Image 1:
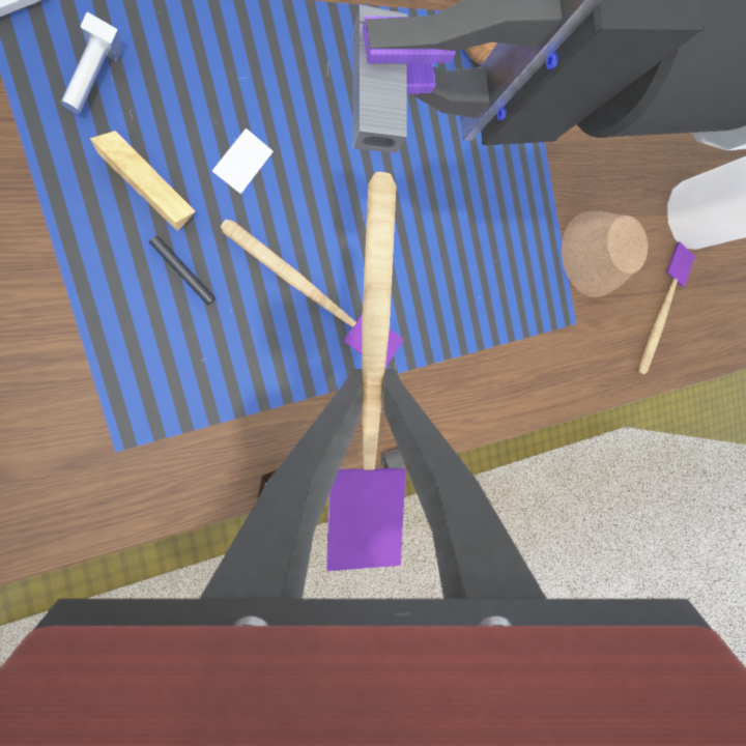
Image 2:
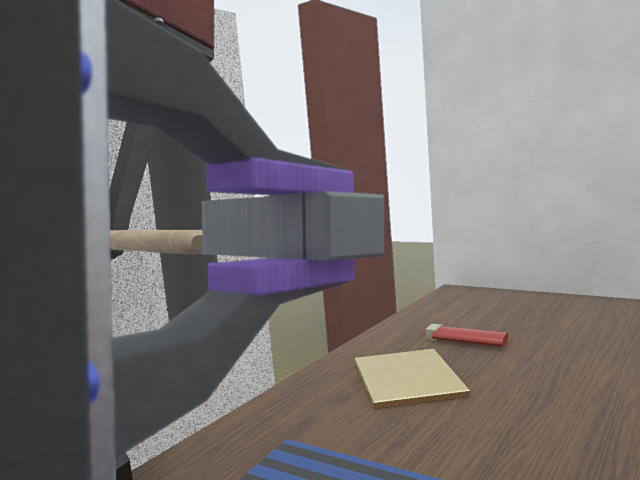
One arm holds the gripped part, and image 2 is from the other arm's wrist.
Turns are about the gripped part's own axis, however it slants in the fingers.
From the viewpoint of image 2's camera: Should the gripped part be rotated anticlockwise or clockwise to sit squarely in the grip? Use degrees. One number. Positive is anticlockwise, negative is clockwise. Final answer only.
-13
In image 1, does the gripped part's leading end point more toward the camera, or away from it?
Away
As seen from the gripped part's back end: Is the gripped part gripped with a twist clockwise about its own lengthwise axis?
Yes
